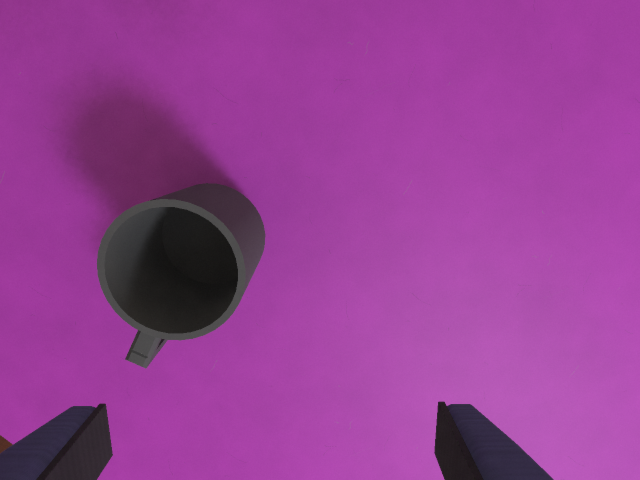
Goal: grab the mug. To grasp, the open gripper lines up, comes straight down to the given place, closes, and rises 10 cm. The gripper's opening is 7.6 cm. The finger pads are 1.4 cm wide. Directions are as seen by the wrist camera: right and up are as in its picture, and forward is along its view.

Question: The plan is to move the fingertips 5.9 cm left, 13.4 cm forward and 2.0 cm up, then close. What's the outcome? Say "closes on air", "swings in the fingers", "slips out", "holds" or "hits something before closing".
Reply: holds
